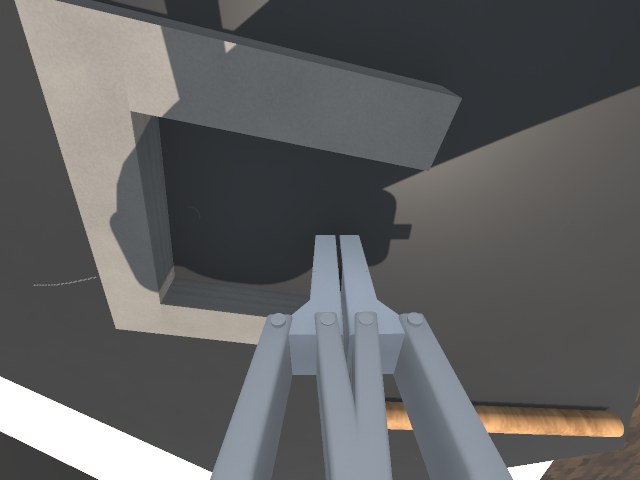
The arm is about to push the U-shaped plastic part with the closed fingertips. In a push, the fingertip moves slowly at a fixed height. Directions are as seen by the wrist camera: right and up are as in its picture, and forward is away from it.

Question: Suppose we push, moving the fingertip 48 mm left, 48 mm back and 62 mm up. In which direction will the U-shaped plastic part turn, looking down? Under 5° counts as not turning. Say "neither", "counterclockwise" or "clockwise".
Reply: counterclockwise
